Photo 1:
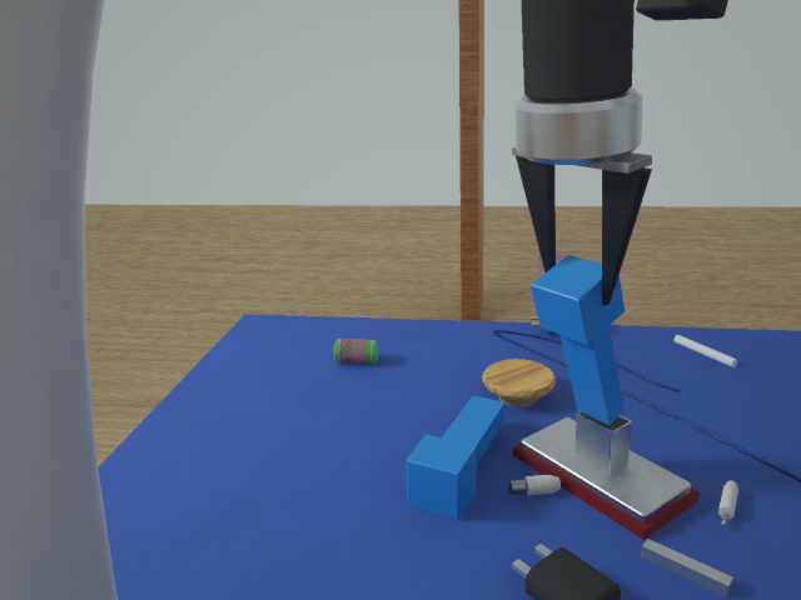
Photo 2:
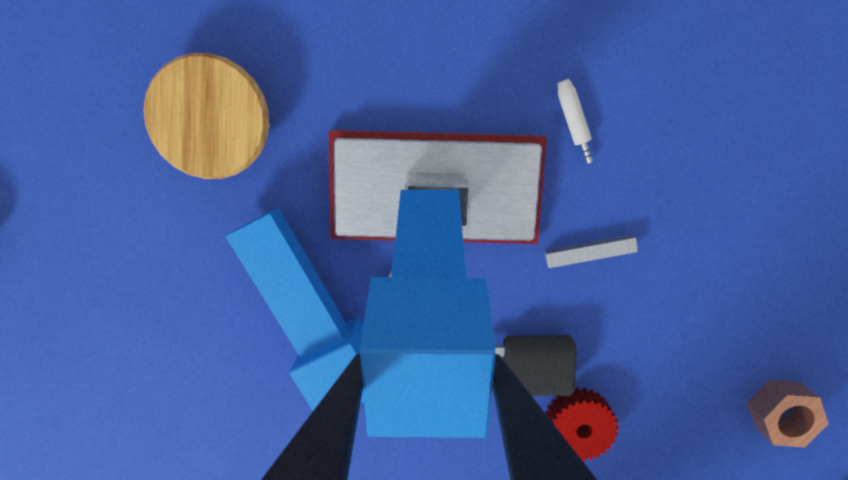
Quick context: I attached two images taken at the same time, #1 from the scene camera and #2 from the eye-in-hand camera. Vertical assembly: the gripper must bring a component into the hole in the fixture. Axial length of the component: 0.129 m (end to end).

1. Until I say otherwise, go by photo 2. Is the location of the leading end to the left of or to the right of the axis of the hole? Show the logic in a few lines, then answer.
Leading end at x=429, y=206, hole at x=437, y=206
Gap along the axis ≈ 4.3 mm
Pushed straight in, it lands at x=429, y=204
Its miss has a component of 8.0 px to the left
Scale that way ≈ 1.86 px/mm
Offset = 8.0 / 1.86 = 4.3 mm
Final answer: left

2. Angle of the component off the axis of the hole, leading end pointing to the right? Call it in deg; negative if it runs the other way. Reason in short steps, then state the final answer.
Leading end at x=429, y=206
50 mm back along its center line: x=429, y=260
If it were straight, that would be at x=431, y=228
The difference has a component of 1.9 px to the left
At about 2.24 px/mm, that's 1.9 / 2.24 = 0.8 mm
Its back end leans asin(0.8 / 50) = 1° that way, so its leading end points to the right
Final answer: 1

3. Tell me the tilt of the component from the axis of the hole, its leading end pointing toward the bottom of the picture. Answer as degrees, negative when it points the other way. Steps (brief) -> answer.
Leading end at x=429, y=206
50 mm back along its center line: x=429, y=260
If it were straight, that would be at x=431, y=228
The difference has a component of 33.6 px toward the bottom of the picture
At about 2.15 px/mm, that's 33.6 / 2.15 = 15.6 mm
Its back end leans asin(15.6 / 50) = 18° that way, so its leading end points toward the top of the picture
Final answer: -18
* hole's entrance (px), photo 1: x=603, y=417
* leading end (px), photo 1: x=600, y=410
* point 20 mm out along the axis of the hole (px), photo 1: x=605, y=395
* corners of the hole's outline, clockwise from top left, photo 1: x=578, y=413, x=596, y=405, x=629, y=421, x=612, y=431
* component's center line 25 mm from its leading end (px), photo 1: x=595, y=386
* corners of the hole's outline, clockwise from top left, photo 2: x=407, y=186, x=468, y=187, x=466, y=225, x=407, y=224
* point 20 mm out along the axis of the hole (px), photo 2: x=438, y=214
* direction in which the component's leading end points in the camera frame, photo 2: [0.01, -0.55, 0.84]
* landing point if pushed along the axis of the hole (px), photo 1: x=600, y=415
